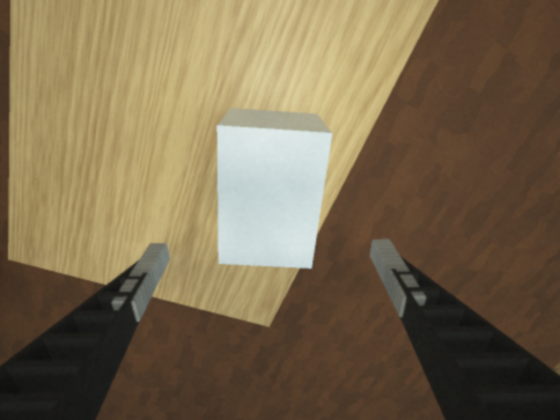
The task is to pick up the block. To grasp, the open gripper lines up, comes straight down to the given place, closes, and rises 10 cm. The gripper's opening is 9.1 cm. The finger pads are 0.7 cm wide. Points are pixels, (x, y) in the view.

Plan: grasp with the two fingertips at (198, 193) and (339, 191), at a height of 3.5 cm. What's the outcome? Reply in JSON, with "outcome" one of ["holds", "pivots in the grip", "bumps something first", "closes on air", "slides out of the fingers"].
{"outcome": "holds"}
